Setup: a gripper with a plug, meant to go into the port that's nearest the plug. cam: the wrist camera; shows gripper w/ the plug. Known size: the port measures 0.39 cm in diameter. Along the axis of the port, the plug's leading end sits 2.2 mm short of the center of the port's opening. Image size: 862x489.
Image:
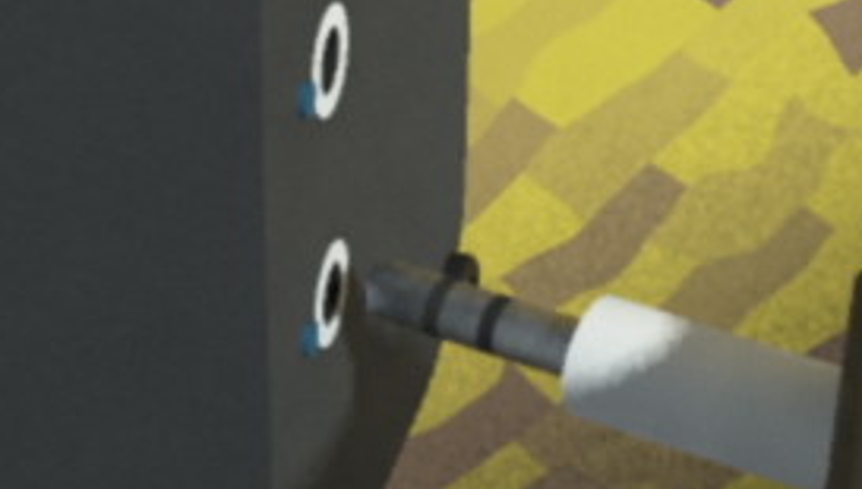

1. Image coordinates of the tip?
(374, 285)
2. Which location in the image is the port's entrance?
(331, 293)
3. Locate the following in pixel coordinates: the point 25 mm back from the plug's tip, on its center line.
(770, 412)
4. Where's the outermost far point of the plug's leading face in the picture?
(384, 287)
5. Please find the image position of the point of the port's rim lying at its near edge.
(322, 292)
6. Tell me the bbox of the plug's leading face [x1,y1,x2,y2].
[362, 265, 386, 305]
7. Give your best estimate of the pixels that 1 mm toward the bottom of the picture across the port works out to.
17.4
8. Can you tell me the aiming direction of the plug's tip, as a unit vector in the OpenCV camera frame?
[-0.94, -0.27, 0.22]
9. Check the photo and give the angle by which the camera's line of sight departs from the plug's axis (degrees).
62.6°
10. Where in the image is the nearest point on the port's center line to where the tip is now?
(370, 298)
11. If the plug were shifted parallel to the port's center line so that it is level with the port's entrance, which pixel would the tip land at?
(335, 280)
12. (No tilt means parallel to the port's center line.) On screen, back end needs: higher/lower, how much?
Higher, 9.3°
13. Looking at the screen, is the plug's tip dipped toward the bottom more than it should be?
No
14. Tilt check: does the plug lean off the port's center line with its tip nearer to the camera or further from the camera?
Further
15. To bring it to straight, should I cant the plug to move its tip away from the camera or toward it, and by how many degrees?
Tip toward the camera, 15.2°
